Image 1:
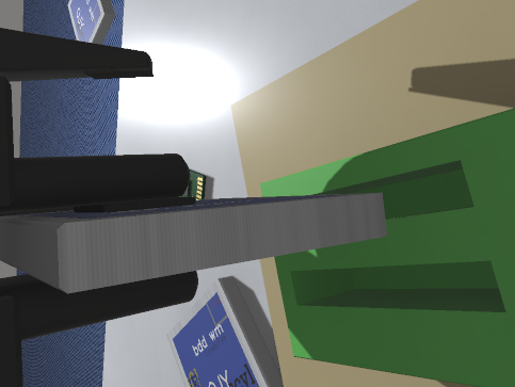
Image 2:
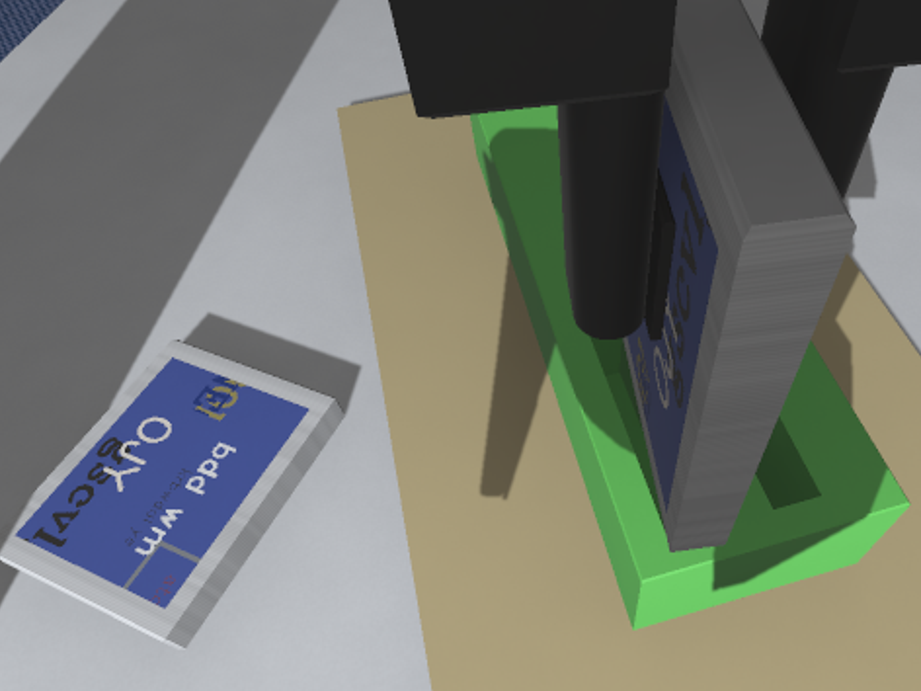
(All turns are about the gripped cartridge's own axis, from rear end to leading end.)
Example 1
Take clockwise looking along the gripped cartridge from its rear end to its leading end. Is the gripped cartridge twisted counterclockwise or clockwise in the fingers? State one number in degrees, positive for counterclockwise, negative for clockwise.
0

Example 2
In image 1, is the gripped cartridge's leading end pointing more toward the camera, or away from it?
away
